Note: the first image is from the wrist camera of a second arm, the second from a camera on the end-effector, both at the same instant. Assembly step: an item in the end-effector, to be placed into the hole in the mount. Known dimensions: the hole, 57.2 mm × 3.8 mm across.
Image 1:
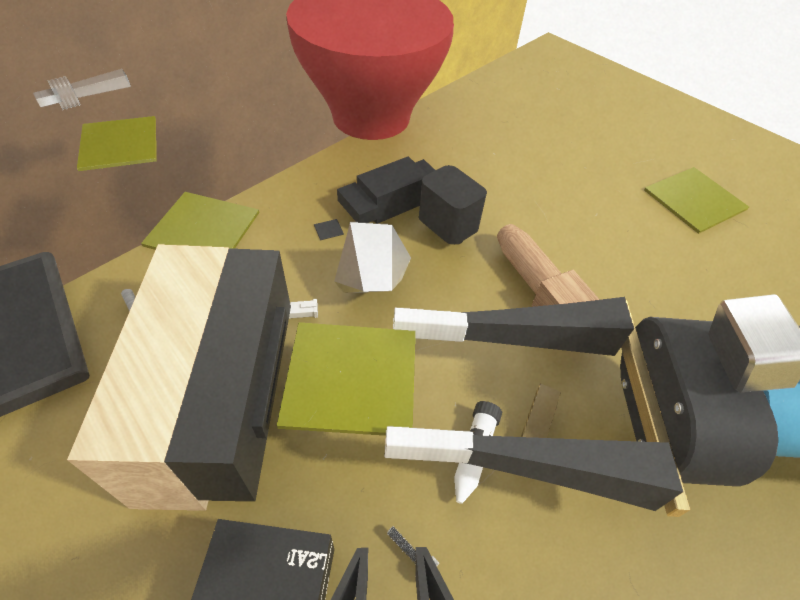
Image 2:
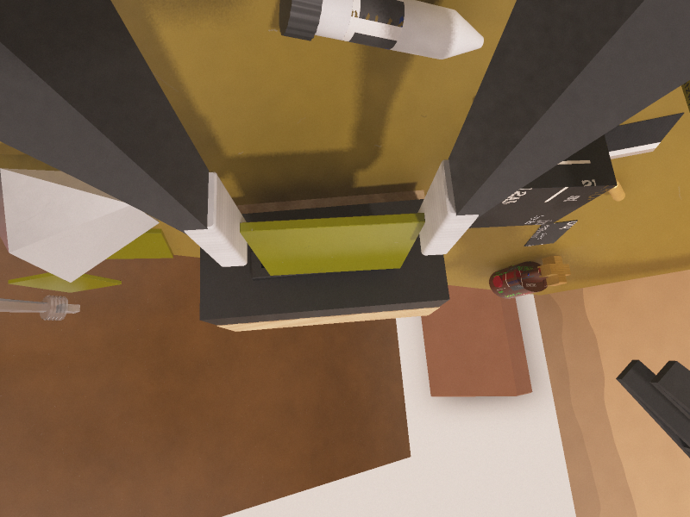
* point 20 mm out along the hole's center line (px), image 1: (317, 370)
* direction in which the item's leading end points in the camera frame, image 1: [-1.00, -0.07, -0.04]
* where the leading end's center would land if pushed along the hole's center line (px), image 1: (273, 371)
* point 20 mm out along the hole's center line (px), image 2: (320, 247)

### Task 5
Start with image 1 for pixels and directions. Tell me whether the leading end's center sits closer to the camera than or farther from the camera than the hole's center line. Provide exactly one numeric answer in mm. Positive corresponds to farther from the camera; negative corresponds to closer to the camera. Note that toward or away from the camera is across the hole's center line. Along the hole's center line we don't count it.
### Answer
-8.4

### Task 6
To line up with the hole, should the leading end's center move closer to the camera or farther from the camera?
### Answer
farther
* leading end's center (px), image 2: (335, 268)
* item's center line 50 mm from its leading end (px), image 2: (333, 232)
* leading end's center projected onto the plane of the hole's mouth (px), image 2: (336, 272)
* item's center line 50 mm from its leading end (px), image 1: (393, 379)
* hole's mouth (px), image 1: (276, 368)
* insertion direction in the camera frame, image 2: [0.02, 0.26, 0.97]
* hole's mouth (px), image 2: (323, 258)
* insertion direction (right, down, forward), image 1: [-1.00, -0.04, -0.04]

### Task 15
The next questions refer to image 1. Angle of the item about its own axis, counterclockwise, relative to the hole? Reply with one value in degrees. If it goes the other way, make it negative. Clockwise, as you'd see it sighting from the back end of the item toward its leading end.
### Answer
-1.1
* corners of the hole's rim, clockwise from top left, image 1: (285, 319), (286, 323), (267, 424), (266, 421)
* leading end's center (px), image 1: (288, 371)

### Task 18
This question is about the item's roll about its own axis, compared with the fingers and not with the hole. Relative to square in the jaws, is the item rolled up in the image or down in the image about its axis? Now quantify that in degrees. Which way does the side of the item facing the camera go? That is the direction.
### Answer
0.0°
